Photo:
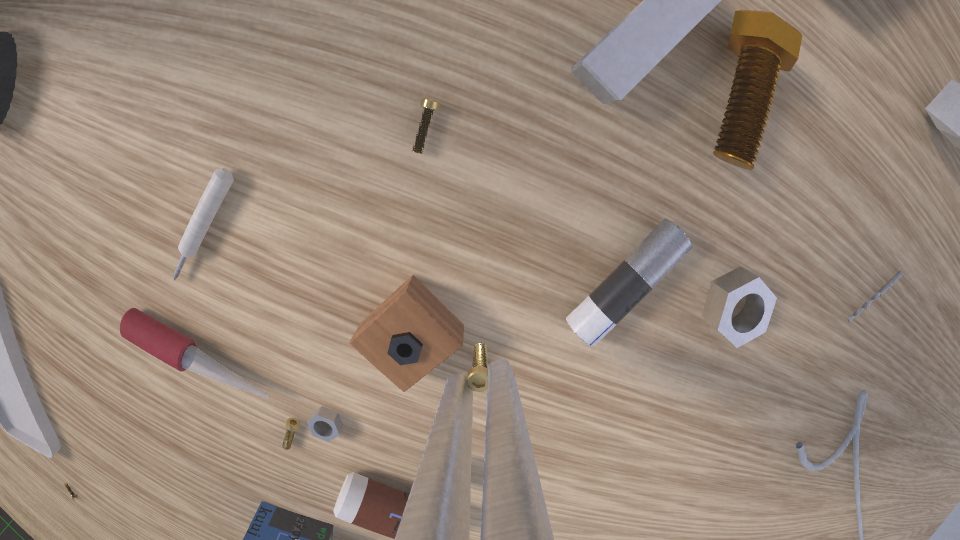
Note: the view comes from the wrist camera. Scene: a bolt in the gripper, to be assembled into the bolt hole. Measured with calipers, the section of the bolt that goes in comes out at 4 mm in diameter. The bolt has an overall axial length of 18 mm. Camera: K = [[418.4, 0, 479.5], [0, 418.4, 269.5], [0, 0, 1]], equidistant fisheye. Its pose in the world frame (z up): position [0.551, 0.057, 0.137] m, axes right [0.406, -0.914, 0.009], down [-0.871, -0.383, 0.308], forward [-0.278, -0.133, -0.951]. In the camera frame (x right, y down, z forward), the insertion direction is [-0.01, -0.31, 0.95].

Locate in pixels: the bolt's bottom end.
(480, 348)

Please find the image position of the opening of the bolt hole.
(404, 350)

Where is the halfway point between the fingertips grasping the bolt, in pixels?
(480, 376)

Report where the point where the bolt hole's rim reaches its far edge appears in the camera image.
(403, 357)

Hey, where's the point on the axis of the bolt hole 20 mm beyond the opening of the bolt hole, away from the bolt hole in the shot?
(393, 384)

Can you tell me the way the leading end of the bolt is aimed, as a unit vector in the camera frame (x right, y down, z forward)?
[0.02, -0.30, 0.95]

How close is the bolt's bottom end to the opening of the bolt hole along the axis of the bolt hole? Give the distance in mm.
15.3 mm

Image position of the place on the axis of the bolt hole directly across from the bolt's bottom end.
(396, 375)

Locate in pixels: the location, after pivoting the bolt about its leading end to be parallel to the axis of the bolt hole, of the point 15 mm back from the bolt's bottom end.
(481, 377)

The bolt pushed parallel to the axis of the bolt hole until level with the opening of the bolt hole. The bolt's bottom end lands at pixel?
(480, 325)

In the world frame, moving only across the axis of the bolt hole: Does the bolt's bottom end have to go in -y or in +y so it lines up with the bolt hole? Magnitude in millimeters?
+y, 18.8 mm

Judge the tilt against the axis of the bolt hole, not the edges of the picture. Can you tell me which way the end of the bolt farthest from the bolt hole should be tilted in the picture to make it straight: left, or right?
Right

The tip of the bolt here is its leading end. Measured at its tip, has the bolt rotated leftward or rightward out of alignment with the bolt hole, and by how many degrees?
Rightward, 2°

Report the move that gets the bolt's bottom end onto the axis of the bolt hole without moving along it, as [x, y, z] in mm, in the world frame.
[-18.6, 18.8, 0.0]

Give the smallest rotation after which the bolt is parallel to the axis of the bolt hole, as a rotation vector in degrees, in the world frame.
[2, 1, 0]

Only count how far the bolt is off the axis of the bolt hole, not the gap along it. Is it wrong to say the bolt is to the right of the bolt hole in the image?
No

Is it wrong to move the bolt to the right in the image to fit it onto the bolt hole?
Yes

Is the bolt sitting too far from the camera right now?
No

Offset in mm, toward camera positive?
13.6 mm
